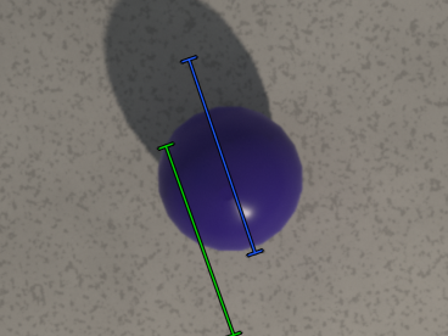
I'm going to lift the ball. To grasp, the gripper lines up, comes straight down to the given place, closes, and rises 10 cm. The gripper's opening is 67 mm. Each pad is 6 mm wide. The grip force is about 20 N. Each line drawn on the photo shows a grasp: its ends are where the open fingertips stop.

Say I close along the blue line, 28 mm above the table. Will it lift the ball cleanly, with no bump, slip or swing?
Yes
